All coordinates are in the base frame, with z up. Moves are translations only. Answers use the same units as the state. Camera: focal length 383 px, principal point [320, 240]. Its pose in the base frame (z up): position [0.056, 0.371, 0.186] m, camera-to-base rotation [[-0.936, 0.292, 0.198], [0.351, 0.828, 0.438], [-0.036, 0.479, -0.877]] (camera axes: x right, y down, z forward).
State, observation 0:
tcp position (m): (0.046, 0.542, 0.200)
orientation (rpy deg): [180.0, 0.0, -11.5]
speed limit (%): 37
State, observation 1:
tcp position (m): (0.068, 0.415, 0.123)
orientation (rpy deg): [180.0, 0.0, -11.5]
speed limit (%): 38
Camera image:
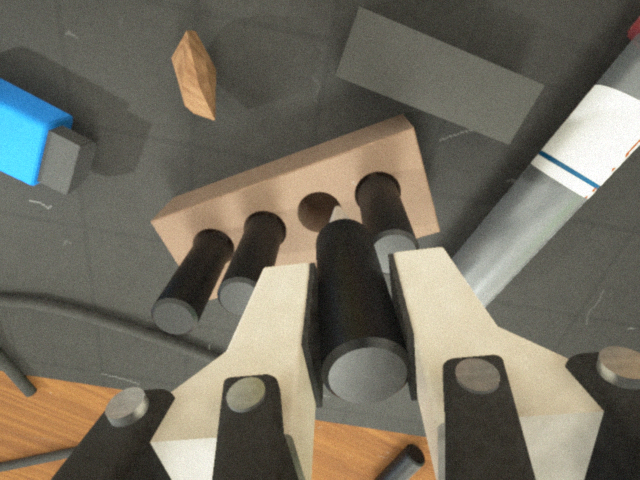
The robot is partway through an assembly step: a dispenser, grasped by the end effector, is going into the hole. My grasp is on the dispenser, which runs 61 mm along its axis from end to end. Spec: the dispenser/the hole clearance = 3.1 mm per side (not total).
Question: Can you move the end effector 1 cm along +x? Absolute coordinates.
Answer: (0.078, 0.415, 0.123)
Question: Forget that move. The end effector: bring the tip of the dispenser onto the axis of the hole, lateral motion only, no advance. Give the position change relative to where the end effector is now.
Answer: (0.010, 0.009, 0.000)
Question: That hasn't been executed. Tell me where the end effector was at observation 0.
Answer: (0.046, 0.542, 0.200)
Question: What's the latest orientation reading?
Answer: [180.0, 0.0, -11.5]
